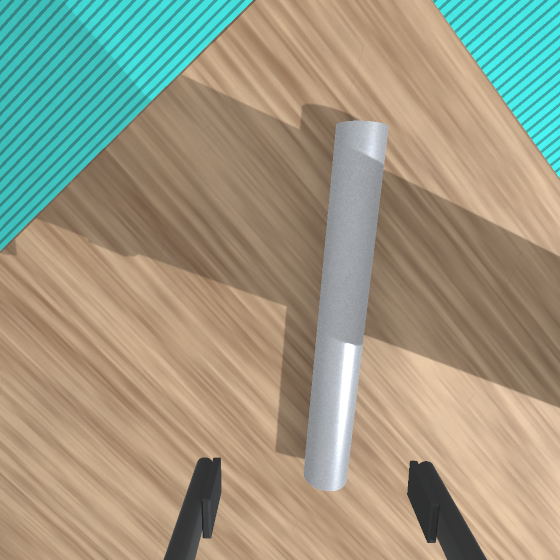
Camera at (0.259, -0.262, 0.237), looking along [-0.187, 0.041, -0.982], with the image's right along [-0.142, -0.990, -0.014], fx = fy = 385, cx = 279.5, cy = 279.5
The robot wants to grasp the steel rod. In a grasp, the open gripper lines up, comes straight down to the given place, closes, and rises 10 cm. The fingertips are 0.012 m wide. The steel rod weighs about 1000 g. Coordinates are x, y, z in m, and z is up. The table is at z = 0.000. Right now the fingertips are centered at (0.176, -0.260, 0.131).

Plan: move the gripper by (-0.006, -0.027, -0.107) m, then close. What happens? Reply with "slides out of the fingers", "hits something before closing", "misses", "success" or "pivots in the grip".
slides out of the fingers

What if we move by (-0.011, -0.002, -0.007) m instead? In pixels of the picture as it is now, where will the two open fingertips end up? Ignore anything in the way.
(237, 488) and (411, 491)

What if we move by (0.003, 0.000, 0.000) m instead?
(219, 464) and (407, 467)
